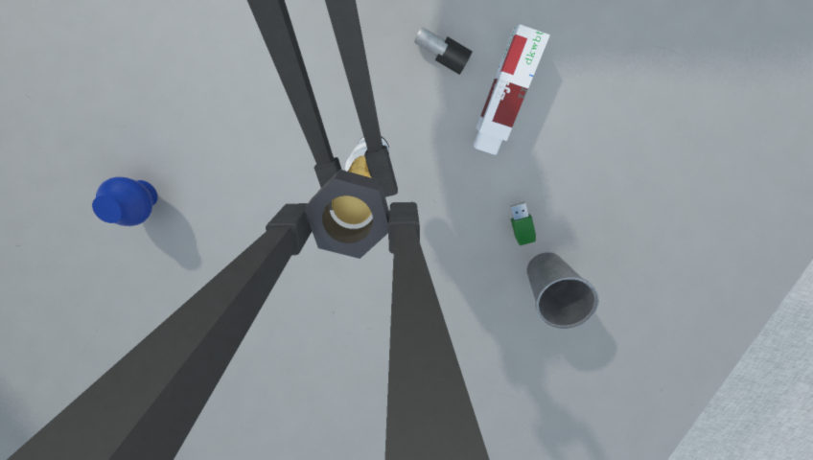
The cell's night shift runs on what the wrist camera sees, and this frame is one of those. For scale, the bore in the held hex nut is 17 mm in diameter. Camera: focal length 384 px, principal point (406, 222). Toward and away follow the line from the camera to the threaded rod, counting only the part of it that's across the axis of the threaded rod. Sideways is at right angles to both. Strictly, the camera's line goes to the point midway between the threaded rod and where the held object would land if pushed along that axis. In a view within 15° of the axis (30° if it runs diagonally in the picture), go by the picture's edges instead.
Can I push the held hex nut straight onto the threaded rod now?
Yes. It's lined up and straight, so push it straight on.
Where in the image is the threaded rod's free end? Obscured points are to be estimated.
(352, 205)
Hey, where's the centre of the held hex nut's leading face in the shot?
(352, 207)
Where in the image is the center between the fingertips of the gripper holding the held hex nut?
(351, 216)
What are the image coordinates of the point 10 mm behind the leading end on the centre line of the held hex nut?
(348, 216)
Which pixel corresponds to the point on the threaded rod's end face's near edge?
(358, 188)
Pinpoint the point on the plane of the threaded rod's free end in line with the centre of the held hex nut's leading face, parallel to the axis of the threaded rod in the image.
(353, 205)
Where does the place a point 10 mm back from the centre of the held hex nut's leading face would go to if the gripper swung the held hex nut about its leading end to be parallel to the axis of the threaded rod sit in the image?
(348, 216)
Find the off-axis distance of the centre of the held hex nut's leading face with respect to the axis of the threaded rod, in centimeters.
0.03 cm
